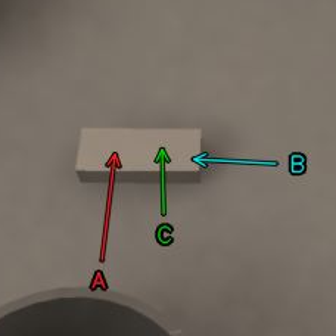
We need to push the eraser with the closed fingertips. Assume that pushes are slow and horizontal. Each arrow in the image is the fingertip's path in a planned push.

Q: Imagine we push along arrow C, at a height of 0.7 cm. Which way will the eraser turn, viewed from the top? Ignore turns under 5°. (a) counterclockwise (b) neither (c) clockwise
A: a
